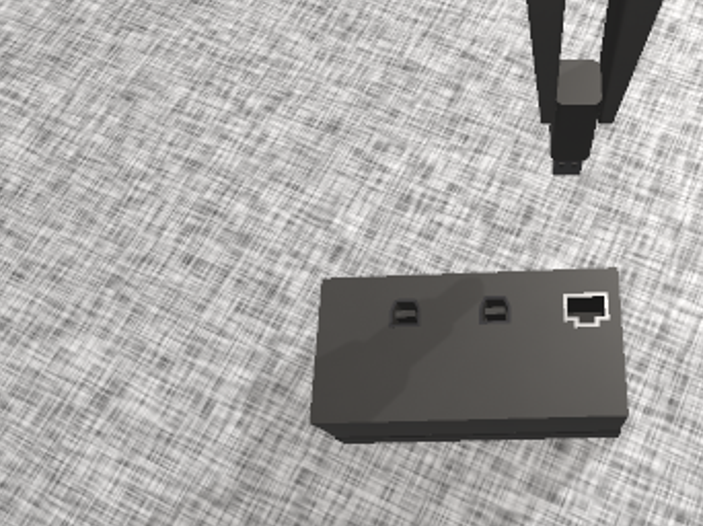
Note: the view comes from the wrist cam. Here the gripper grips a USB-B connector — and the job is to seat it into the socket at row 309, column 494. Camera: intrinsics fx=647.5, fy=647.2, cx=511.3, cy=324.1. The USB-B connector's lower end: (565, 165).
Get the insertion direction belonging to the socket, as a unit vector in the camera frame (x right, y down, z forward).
[0.06, 0.32, 0.94]
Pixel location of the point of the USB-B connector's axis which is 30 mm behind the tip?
(575, 99)
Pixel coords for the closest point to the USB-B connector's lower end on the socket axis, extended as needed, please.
(485, 268)
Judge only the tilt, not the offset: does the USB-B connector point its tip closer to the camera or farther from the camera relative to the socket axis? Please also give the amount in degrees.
Farther, 1°
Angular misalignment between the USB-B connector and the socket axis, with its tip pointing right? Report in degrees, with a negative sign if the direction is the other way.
-3
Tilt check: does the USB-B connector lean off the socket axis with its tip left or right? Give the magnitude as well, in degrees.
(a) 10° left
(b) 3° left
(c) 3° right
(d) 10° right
b
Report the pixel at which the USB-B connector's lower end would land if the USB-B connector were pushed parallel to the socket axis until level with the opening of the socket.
(563, 219)
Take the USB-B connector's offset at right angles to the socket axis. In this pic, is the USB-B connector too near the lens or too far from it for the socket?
Too far
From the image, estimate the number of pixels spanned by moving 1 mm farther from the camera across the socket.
2.9
